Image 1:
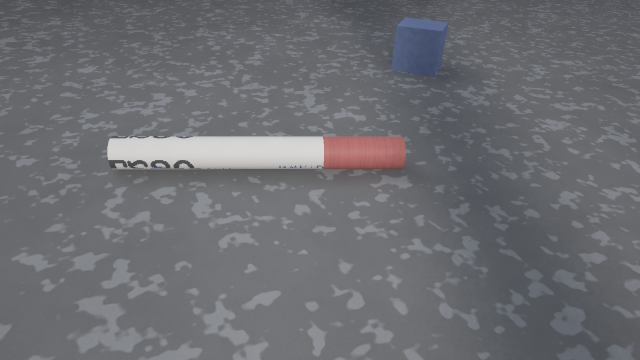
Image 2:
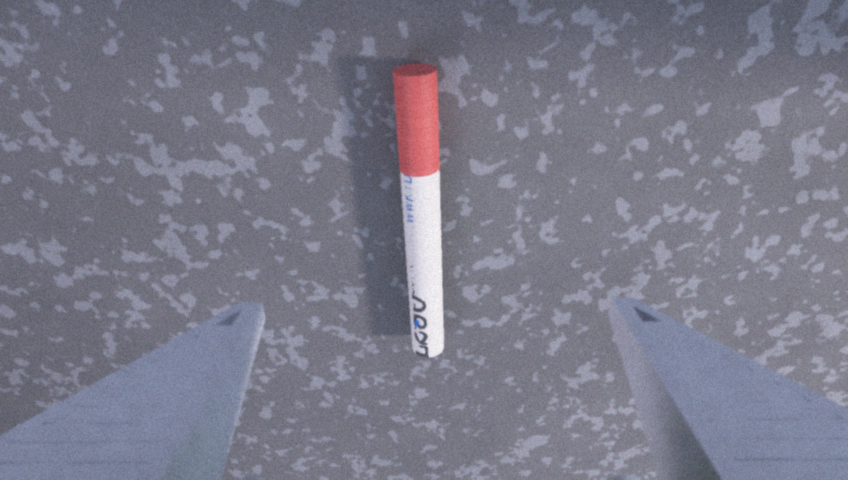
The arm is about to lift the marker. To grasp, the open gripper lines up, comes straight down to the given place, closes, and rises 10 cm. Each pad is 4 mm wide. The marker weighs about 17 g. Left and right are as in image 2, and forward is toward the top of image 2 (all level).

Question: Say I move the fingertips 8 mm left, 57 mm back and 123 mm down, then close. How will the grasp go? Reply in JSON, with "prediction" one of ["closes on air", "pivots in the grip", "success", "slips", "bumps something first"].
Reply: {"prediction": "success"}

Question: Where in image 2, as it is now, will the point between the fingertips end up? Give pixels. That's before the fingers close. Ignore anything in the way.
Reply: [413, 223]

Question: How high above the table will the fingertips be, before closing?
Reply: 7 mm
